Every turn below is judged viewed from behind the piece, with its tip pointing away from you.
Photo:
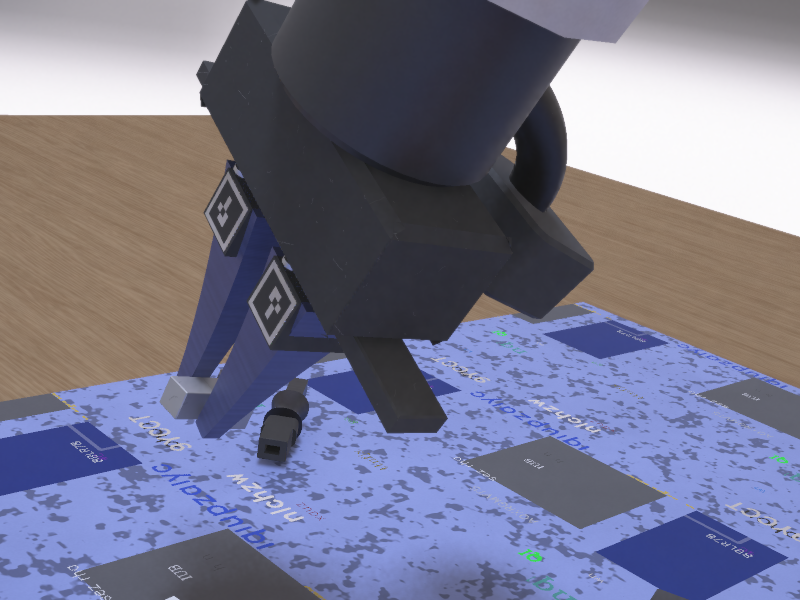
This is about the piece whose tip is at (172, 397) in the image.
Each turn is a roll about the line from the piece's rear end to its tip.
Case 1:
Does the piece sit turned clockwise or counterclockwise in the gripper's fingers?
clockwise
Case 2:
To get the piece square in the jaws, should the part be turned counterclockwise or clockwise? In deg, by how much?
counterclockwise, 17°
